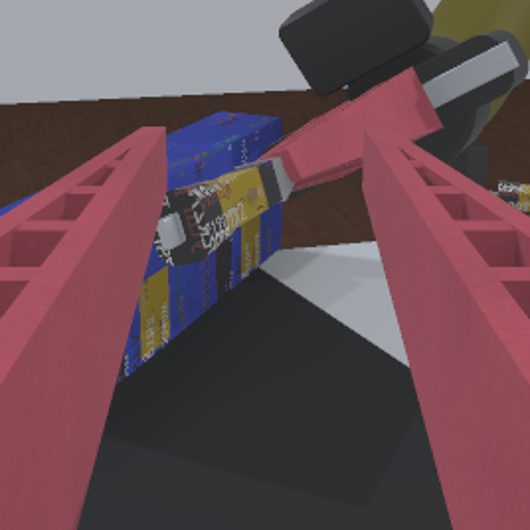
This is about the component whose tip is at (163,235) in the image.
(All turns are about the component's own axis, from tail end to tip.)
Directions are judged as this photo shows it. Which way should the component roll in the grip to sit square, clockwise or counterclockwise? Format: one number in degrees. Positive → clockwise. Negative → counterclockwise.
-13
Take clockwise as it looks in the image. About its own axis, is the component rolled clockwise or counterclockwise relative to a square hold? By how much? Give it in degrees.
13° clockwise
